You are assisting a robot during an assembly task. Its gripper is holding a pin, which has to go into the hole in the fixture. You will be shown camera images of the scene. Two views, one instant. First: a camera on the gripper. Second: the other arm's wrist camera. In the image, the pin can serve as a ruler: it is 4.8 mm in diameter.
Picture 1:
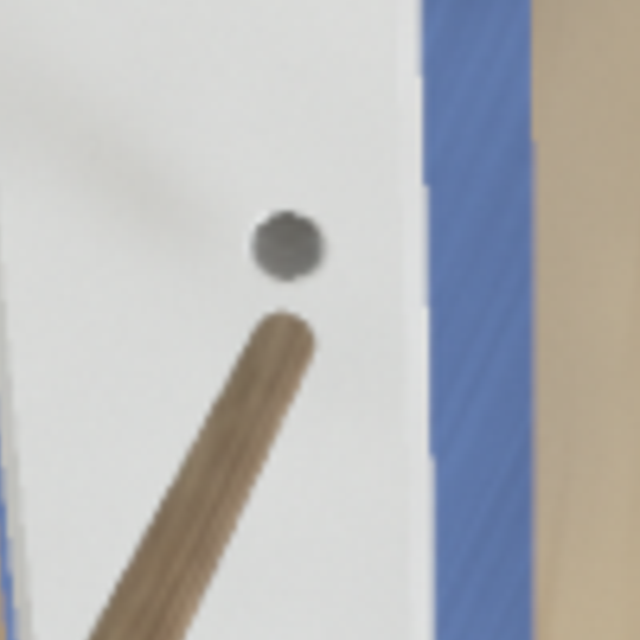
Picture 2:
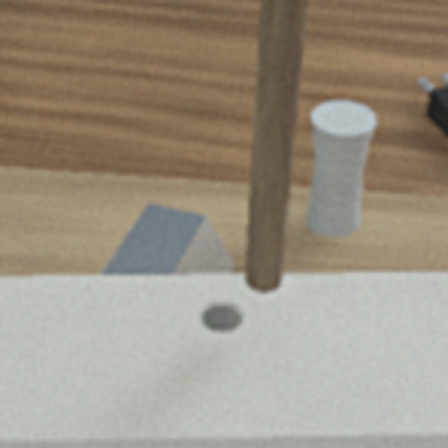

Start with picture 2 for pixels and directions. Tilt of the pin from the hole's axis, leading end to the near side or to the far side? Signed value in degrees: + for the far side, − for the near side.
7

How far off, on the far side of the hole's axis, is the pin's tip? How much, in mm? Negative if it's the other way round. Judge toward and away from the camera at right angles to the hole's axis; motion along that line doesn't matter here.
0.3
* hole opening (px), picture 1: (286, 248)
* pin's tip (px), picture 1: (283, 342)
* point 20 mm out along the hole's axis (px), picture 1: (273, 344)
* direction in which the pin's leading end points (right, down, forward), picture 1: [0.23, -0.29, 0.93]
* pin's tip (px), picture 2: (263, 279)
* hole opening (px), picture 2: (221, 316)
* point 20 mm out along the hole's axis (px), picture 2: (225, 187)
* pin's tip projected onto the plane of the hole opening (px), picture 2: (260, 316)
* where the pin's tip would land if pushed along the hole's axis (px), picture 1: (287, 313)
